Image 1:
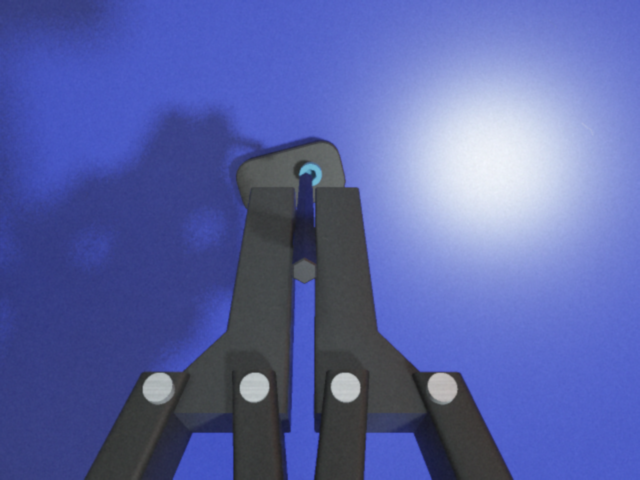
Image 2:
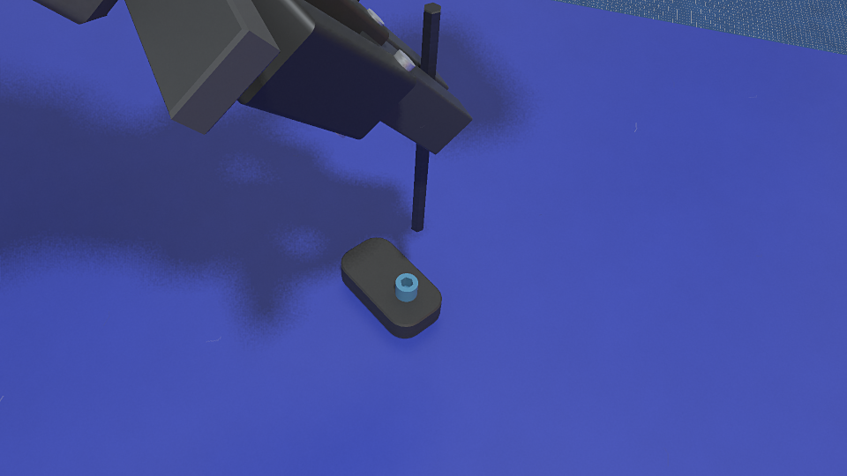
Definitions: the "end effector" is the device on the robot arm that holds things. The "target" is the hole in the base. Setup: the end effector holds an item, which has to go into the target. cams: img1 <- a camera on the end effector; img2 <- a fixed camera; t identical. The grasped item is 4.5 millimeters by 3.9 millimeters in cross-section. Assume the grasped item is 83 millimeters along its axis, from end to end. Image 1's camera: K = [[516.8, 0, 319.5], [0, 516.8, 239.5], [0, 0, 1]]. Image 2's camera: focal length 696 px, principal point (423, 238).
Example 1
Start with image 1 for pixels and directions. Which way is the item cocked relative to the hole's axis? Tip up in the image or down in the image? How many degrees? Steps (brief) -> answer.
Tip at (305, 179)
50 mm back along its center line: (305, 219)
If it were straight, that would be at (299, 213)
The difference has a component of 5.5 px down in the image
At about 4.47 px/mm, that's 5.5 / 4.47 = 1.2 mm
Its tail end leans asin(1.2 / 50) = 1° that way, so its tip points up in the image
Final answer: up, 1°
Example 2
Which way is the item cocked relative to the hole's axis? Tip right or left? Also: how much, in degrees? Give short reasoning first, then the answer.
Tip at (305, 179)
50 mm back along its center line: (305, 219)
If it were straight, that would be at (299, 213)
The difference has a component of 5.7 px right
At about 4.58 px/mm, that's 5.7 / 4.58 = 1.2 mm
Its tail end leans asin(1.2 / 50) = 1° that way, so its tip points left
Final answer: left, 1°
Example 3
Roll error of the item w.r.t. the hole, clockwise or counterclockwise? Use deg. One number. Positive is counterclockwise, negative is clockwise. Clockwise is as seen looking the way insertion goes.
-15
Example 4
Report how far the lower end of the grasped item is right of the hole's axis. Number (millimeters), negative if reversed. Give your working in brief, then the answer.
Tip at (305, 179), hole at (310, 175)
Gap along the axis ≈ 28.7 mm
Pushed straight in, it lands at (308, 167)
Its miss has a component of 2.4 px left
Scale that way ≈ 2.74 px/mm
Offset = 2.4 / 2.74 = 0.9 mm
Final answer: -0.9
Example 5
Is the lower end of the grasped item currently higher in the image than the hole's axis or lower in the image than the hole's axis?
higher
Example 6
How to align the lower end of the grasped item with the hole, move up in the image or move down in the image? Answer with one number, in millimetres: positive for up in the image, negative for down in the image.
-2.9
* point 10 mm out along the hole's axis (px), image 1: (310, 179)
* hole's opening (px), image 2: (406, 282)
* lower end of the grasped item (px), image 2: (417, 227)
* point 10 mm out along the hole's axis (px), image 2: (408, 266)
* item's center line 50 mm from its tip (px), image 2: (425, 114)
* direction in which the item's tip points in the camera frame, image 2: [-0.05, 0.59, 0.80]
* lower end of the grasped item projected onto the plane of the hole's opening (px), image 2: (413, 277)
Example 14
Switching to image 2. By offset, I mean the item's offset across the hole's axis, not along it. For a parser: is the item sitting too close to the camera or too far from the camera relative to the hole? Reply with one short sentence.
It is too far from the camera.
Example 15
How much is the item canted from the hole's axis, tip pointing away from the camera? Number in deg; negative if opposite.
2
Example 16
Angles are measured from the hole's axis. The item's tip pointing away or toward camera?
away
